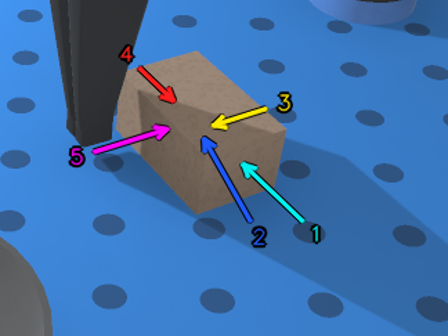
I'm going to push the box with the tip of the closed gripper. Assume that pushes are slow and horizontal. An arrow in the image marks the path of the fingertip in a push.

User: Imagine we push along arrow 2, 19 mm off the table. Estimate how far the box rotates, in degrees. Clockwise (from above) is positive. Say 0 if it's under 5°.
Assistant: 0
